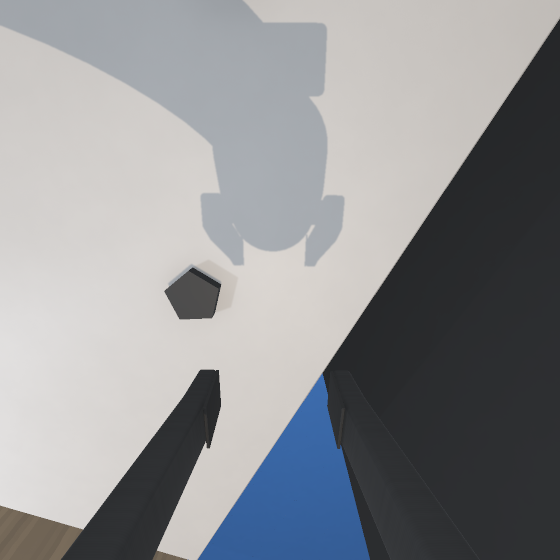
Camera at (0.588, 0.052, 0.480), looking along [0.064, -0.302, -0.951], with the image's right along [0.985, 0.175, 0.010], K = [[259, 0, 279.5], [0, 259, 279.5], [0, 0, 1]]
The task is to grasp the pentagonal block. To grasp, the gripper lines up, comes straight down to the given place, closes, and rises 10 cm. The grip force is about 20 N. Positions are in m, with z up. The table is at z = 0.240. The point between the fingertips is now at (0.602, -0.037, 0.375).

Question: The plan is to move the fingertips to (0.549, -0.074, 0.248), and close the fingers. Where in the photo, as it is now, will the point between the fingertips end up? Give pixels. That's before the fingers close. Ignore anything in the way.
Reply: (216, 320)

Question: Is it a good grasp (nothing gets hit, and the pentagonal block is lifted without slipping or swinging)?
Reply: No

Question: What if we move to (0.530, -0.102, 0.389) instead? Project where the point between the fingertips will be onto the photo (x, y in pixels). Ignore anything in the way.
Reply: (110, 493)

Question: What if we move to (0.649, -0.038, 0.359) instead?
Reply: (356, 380)

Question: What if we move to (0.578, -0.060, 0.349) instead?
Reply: (229, 382)

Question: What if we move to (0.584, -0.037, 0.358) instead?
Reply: (243, 361)
